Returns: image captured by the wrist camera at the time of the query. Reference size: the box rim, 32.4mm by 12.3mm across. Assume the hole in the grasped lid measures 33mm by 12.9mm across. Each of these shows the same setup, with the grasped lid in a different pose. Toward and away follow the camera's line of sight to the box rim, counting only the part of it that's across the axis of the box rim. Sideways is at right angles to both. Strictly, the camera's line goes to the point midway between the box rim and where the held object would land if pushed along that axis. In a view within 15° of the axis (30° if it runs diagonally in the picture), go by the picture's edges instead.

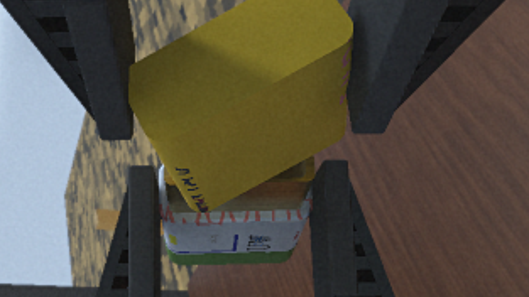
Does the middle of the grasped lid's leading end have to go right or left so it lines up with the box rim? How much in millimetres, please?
left, 3 mm
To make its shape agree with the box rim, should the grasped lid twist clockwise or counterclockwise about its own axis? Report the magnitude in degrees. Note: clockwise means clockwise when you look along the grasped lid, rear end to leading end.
clockwise, 25°
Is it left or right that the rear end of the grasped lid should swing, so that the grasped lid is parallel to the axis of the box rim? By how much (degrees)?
right, 10°
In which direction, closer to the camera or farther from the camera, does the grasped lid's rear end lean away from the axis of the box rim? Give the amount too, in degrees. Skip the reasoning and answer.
closer, 3°
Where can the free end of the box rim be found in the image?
(238, 157)

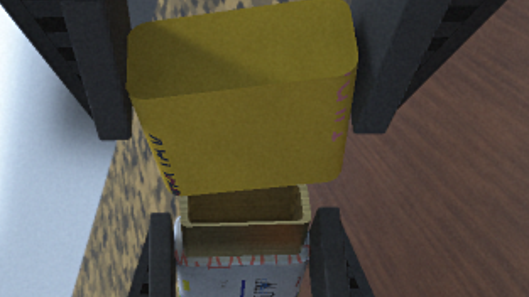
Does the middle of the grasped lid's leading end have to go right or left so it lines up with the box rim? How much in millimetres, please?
0 mm
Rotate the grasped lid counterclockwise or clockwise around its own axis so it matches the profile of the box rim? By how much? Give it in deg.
0°
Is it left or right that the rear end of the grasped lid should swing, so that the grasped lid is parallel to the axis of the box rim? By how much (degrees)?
right, 6°
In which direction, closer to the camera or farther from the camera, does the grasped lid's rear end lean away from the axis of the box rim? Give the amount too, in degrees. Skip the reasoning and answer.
closer, 6°
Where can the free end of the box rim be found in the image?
(244, 203)

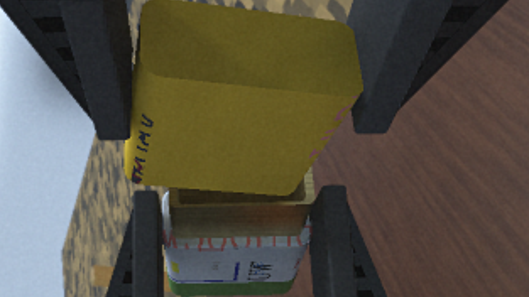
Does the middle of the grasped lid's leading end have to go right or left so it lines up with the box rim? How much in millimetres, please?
right, 7 mm
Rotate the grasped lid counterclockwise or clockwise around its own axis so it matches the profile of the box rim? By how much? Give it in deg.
0°
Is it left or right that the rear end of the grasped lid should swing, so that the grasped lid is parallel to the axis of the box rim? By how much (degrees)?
left, 11°
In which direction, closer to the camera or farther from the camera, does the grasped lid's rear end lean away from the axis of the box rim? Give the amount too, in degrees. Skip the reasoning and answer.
farther, 2°
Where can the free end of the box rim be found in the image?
(240, 181)

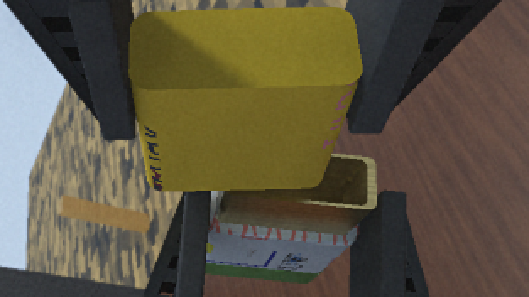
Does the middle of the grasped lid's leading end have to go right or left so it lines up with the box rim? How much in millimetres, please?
right, 15 mm
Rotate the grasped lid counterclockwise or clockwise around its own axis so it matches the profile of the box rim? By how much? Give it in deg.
clockwise, 5°
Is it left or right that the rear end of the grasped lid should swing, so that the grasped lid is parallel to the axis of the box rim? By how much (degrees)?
right, 8°
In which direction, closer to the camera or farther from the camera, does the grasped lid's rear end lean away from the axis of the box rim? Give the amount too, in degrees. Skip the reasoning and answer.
farther, 3°
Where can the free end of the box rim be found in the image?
(301, 175)

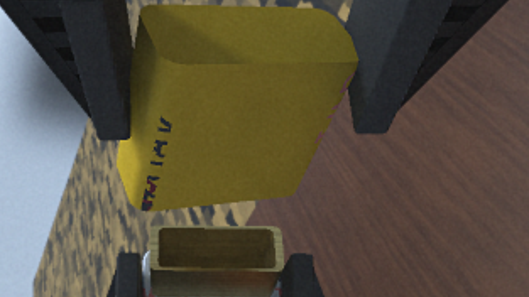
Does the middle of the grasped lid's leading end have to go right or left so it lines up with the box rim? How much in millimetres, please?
right, 4 mm
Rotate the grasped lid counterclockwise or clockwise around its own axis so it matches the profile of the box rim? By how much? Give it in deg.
clockwise, 17°
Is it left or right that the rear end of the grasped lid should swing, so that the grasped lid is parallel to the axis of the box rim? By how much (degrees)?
left, 8°
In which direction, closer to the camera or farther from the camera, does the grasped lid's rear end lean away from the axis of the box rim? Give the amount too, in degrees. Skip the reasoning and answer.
farther, 13°
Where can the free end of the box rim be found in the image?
(216, 247)

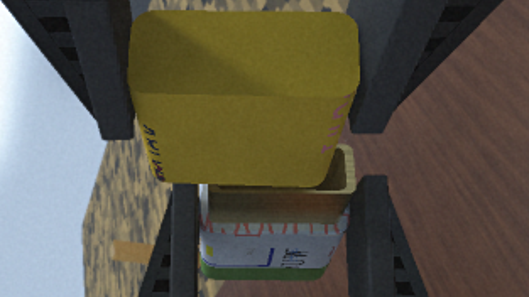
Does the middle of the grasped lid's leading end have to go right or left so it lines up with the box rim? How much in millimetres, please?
right, 10 mm
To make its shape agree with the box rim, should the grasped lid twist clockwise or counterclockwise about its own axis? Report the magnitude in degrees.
counterclockwise, 2°
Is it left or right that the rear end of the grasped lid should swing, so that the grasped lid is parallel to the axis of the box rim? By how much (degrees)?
right, 1°
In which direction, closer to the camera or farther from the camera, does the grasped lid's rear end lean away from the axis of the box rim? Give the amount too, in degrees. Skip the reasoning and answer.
closer, 3°
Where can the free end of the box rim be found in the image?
(280, 168)

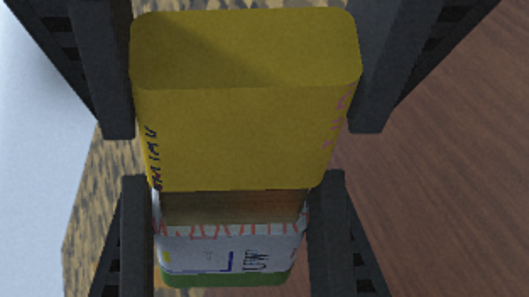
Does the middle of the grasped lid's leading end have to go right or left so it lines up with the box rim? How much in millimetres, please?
0 mm
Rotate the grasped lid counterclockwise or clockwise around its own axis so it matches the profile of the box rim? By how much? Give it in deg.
0°
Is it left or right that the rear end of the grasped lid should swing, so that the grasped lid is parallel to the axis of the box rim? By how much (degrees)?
0°
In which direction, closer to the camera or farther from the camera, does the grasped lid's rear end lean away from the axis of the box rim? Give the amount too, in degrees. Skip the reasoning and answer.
0°
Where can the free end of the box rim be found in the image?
(233, 165)

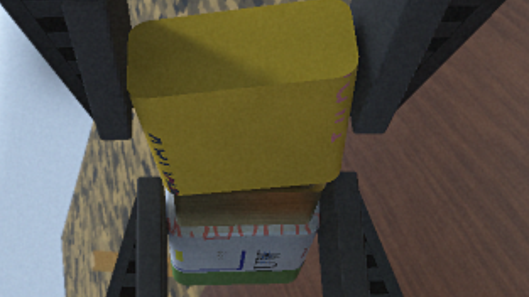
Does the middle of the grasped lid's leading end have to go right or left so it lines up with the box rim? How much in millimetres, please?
0 mm
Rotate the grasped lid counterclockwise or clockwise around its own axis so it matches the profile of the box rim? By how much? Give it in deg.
0°
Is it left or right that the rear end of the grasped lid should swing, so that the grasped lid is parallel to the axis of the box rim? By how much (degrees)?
right, 8°
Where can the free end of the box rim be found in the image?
(247, 167)
